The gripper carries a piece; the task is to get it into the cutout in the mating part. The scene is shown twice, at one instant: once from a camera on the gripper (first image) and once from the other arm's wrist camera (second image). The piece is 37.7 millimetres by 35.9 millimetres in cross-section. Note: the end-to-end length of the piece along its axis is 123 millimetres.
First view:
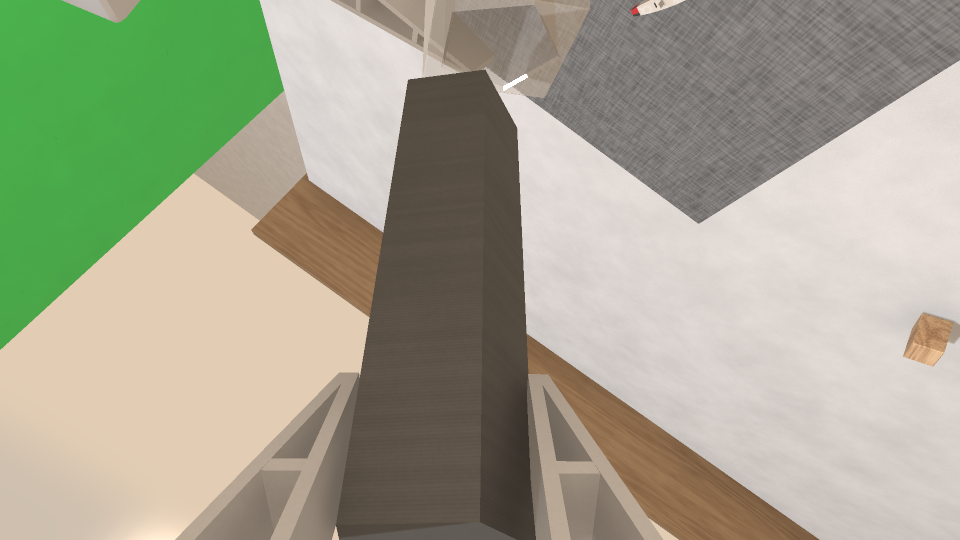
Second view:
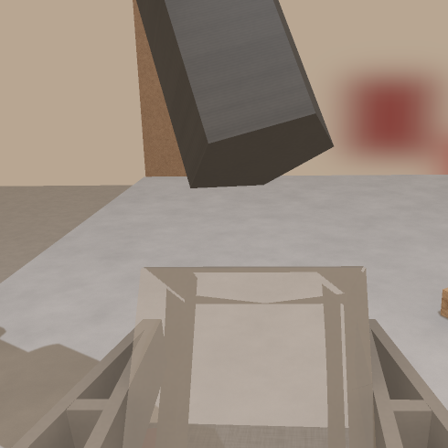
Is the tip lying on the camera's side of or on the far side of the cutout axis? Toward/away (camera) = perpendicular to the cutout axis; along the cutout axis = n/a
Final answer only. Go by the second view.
camera's side
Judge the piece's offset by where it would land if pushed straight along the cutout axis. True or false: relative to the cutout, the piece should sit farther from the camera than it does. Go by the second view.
True
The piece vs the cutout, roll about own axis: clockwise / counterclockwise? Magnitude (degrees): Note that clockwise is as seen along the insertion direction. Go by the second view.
counterclockwise, 3 degrees
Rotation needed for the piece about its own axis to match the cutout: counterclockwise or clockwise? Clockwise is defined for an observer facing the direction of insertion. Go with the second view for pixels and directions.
clockwise
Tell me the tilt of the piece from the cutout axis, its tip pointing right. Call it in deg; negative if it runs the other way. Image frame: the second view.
18
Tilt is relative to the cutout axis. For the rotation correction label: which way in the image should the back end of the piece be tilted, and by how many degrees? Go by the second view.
Right, 18°
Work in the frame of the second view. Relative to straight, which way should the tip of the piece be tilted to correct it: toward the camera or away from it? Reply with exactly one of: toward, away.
toward
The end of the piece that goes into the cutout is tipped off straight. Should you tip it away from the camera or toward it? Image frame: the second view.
toward
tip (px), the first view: (456, 119)
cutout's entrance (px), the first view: (498, 49)
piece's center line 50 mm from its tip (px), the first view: (448, 238)
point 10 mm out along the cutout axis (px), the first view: (499, 74)
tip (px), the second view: (263, 157)
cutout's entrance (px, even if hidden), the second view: (260, 288)
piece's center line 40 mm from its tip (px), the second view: (217, 20)
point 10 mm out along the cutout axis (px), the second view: (261, 249)
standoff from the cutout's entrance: 29 mm
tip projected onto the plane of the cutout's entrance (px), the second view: (261, 276)
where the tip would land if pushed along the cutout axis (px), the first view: (457, 45)
